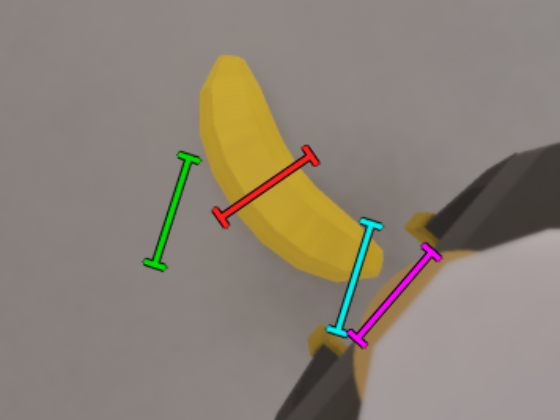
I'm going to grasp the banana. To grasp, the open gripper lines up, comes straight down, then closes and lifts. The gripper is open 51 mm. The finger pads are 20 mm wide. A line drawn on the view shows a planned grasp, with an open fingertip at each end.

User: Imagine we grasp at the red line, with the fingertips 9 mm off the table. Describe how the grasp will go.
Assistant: It's held firmly, and lifts cleanly.
